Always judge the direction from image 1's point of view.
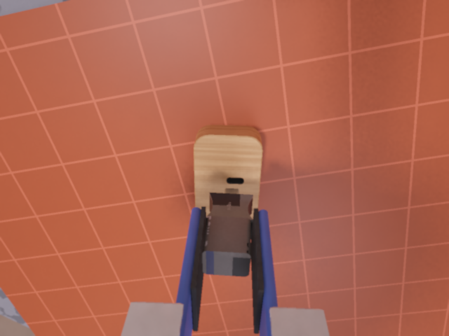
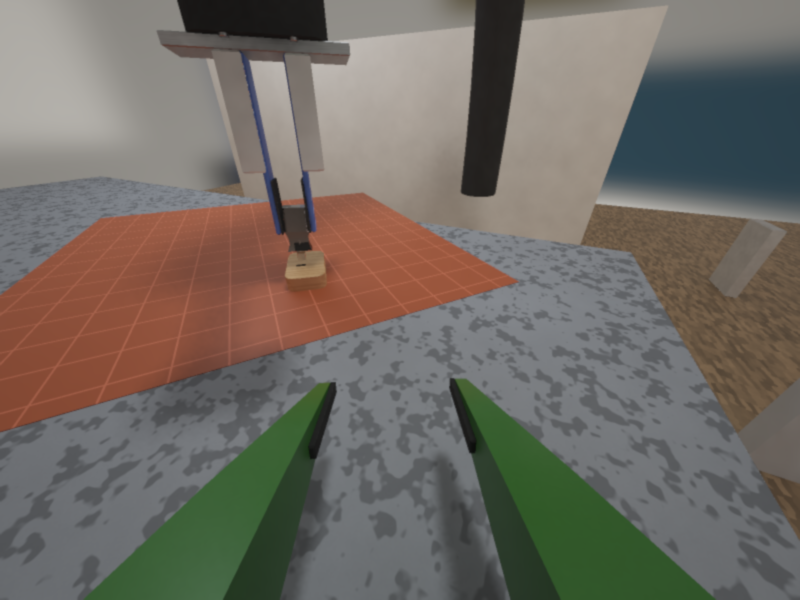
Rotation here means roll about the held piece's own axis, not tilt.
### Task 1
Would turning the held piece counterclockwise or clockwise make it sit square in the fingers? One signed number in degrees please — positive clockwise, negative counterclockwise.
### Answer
0
